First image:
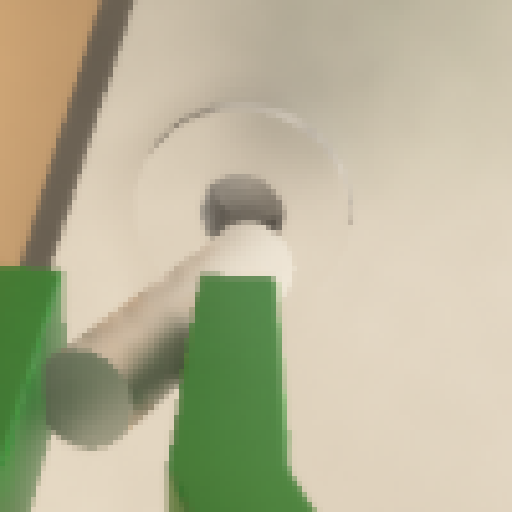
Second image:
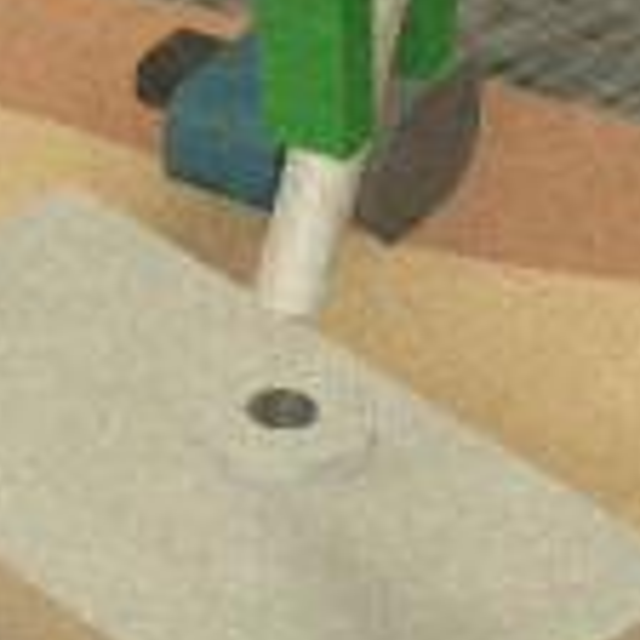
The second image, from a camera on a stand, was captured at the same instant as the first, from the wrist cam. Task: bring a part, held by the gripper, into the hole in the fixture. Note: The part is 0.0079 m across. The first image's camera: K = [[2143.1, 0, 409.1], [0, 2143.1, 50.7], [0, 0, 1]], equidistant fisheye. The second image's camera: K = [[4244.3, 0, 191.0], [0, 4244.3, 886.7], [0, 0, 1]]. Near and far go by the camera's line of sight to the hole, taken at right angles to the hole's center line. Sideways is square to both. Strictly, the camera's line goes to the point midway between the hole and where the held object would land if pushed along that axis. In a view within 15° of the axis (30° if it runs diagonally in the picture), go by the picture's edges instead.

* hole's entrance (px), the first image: (241, 213)
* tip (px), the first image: (251, 265)
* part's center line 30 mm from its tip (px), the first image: (117, 372)
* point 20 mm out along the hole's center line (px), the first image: (209, 294)
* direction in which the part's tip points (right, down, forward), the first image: [0.28, -0.18, 0.94]
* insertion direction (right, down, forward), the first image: [0.07, -0.28, 0.96]
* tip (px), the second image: (288, 299)
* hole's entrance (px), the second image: (282, 409)
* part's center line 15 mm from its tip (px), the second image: (322, 169)
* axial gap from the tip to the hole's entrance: 16.2 mm
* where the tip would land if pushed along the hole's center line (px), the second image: (279, 426)
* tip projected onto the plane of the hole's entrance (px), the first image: (274, 201)
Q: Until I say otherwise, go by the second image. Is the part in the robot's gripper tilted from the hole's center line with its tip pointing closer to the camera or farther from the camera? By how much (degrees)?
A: closer, 9 degrees
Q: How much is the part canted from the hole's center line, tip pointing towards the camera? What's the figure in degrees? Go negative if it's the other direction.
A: 9
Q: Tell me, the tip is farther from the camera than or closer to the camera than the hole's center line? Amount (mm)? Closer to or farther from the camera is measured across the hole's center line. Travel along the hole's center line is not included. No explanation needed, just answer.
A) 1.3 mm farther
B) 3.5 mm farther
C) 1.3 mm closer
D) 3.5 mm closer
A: D
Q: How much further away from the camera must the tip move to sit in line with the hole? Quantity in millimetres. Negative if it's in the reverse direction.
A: 3.5
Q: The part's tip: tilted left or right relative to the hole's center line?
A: left
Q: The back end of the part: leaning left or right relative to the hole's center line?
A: right
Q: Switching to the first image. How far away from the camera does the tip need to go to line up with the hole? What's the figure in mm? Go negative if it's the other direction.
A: 2.4
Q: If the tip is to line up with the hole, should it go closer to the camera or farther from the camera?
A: farther
